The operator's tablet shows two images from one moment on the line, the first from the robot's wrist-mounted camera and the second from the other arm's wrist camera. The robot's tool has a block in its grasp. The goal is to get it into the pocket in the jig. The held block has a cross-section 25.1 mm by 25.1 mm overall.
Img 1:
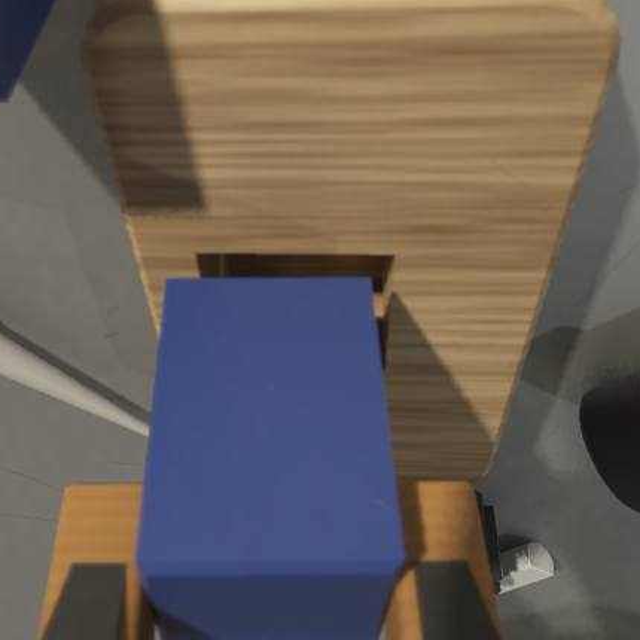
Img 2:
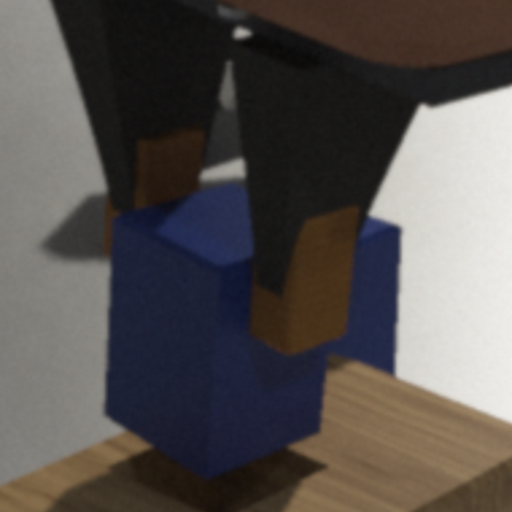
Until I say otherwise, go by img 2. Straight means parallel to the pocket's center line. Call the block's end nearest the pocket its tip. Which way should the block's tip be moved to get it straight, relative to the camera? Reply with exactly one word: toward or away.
toward

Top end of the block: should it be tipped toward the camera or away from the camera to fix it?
away

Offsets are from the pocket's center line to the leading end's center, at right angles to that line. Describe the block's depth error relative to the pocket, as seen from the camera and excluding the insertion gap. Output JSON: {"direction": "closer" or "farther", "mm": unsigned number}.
{"direction": "farther", "mm": 4.0}

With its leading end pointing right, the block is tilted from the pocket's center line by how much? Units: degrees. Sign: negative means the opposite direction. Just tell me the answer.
-3.2

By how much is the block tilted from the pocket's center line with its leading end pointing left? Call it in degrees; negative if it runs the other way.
3.2

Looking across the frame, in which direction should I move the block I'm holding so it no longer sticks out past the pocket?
To the right.

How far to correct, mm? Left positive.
-1.2 mm

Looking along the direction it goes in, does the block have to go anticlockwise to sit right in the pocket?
Yes

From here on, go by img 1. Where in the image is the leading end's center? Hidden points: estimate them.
[268, 334]

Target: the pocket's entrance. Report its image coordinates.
[297, 315]

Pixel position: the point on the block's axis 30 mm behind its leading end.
[269, 551]

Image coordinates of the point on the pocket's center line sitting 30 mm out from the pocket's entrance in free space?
[286, 518]

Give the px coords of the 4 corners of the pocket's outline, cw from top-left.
[195, 252], [395, 254], [385, 369], [217, 366]

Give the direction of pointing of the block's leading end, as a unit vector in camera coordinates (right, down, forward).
[-0.01, -0.75, 0.66]

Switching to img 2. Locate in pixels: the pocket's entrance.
[218, 466]

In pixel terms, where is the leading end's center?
[212, 428]

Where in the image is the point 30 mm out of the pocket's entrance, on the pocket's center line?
[220, 297]

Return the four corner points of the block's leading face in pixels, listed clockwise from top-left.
[111, 421], [217, 382], [311, 436], [205, 480]

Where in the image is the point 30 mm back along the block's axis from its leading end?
[223, 263]

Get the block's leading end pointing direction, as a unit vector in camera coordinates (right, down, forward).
[-0.10, 0.89, 0.44]

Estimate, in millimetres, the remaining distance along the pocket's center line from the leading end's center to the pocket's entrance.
4.9 mm

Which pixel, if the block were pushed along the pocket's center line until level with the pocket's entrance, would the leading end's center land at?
[211, 455]

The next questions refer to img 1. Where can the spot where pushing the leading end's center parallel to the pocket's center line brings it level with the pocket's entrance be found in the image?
[271, 306]

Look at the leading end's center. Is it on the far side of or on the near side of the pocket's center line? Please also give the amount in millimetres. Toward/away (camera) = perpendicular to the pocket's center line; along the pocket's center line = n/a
Near side, 1.7 mm

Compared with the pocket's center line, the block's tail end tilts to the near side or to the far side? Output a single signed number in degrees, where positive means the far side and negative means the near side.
-0.7
